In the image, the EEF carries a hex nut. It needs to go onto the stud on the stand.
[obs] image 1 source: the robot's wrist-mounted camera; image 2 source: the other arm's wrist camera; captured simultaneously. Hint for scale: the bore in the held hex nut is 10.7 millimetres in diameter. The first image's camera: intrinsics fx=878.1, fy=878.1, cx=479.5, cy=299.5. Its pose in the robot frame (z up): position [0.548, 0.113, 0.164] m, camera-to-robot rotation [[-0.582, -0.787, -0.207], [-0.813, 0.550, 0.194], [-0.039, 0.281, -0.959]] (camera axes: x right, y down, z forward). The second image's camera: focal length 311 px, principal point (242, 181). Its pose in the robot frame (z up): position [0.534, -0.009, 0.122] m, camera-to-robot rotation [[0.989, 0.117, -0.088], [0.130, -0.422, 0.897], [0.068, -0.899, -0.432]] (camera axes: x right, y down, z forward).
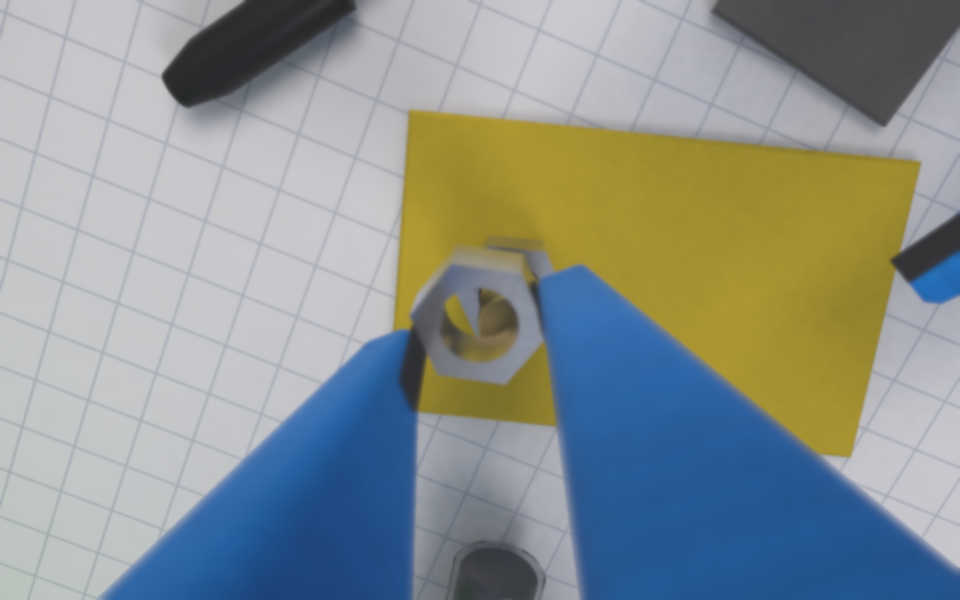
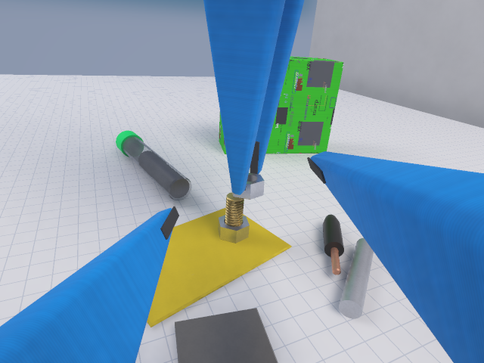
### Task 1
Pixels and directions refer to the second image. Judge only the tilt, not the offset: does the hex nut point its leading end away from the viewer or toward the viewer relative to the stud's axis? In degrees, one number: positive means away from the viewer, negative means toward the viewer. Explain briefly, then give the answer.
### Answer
Leading end at (246, 192)
10 mm back along its center line: (247, 175)
If it were straight, that would be at (248, 175)
The difference has a component of 0.6 px away from the viewer
At about 0.8 px/mm, that's 0.6 / 0.8 = 0.7 mm
Its back end leans asin(0.7 / 10) = 4° that way, so its leading end points toward the viewer
=> -4
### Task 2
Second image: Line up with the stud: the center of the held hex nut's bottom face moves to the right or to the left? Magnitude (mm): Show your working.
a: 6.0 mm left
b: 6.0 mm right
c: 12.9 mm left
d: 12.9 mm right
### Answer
Leading end at (246, 192), stud at (235, 196)
Gap along the axis ≈ 2.4 mm
Pushed straight on, it lands at (246, 196)
Its miss has a component of 11.2 px to the right
Scale that way ≈ 1.86 px/mm
Offset = 11.2 / 1.86 = 6.0 mm
=> a
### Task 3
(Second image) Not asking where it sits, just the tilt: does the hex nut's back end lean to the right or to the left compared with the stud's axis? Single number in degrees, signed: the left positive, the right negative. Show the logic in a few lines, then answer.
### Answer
Leading end at (246, 192)
10 mm back along its center line: (247, 175)
If it were straight, that would be at (248, 175)
The difference has a component of 0.9 px to the left
At about 1.92 px/mm, that's 0.9 / 1.92 = 0.5 mm
Its back end leans asin(0.5 / 10) = 3° that way, so its leading end points to the right
=> +3
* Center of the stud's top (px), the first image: (510, 327)
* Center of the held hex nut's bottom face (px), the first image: (482, 302)
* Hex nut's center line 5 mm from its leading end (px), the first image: (480, 315)
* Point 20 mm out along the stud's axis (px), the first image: (509, 378)
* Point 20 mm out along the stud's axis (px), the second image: (237, 161)
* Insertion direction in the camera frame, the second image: [-0.07, 0.90, 0.43]
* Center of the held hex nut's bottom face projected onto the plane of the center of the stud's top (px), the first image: (483, 297)
